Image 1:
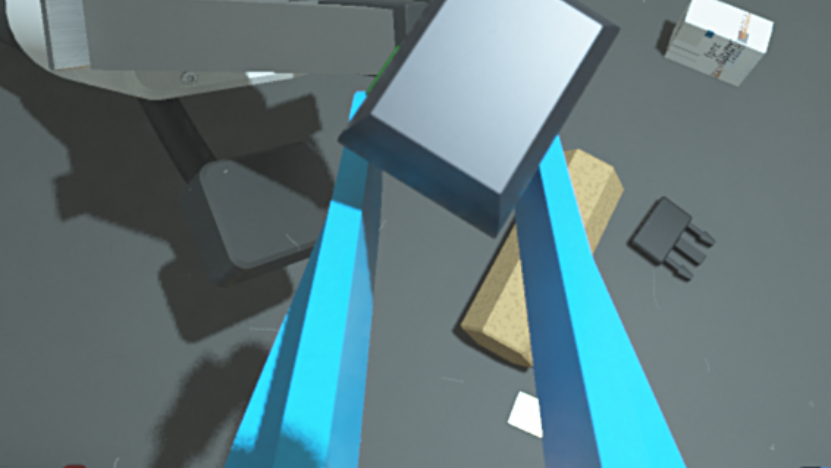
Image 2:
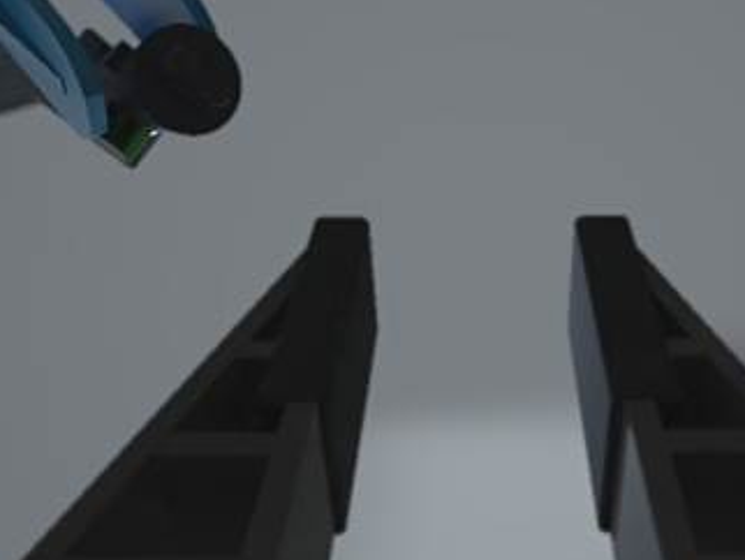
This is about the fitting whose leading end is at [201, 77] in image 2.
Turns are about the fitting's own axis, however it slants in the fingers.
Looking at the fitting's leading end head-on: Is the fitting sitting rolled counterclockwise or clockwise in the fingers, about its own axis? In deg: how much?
31.6° counterclockwise
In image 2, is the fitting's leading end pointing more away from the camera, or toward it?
Toward
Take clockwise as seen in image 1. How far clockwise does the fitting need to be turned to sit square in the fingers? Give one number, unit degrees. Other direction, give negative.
-31.6
